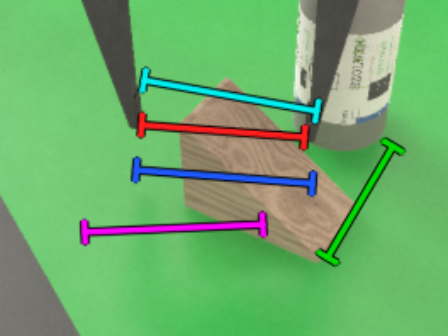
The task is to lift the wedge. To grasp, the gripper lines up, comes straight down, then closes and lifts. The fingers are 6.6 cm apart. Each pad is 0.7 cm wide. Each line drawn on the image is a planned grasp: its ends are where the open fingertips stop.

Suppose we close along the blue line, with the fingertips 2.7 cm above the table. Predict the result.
It slips out as the fingers close.
